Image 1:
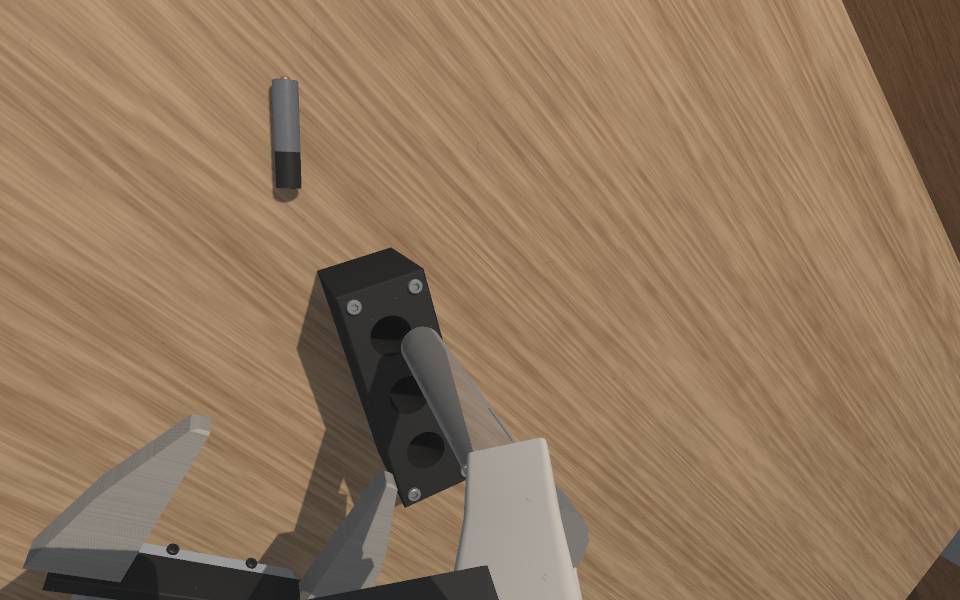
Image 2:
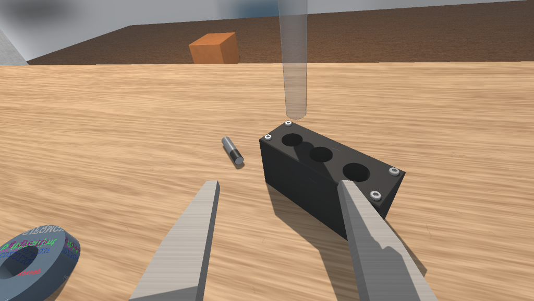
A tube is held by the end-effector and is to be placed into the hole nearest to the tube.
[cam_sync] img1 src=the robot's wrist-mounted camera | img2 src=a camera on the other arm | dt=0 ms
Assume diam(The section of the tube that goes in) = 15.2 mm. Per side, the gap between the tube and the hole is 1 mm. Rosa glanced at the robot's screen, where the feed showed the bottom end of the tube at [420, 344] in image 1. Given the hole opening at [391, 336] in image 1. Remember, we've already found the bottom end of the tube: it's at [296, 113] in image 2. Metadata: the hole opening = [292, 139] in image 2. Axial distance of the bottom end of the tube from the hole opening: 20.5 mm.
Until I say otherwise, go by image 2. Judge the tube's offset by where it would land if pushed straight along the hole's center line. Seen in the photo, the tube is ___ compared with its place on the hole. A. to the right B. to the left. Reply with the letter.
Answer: A
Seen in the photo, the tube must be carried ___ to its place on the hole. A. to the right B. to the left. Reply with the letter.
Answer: B
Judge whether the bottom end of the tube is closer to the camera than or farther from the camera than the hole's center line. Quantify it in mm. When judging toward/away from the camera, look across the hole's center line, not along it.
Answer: Farther, 5.2 mm
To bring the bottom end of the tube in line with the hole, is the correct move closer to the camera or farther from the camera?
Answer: Closer
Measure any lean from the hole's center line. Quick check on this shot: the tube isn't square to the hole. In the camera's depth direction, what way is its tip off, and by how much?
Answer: Away from the camera, 5°
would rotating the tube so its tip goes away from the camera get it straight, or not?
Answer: no
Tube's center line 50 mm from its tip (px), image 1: [459, 407]
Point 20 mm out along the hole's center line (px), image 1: [404, 351]
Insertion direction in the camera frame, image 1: [-0.38, -0.24, 0.89]
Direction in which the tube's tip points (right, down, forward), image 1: [-0.32, -0.30, 0.90]
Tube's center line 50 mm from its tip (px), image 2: [294, 45]
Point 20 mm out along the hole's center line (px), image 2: [291, 118]
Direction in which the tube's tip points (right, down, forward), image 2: [0.12, 0.70, 0.71]
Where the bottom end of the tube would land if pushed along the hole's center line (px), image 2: [296, 135]
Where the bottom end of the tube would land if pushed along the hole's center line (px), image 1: [405, 329]
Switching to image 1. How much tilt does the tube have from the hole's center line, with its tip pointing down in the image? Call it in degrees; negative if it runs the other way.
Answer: -3
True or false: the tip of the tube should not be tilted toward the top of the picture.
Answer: True
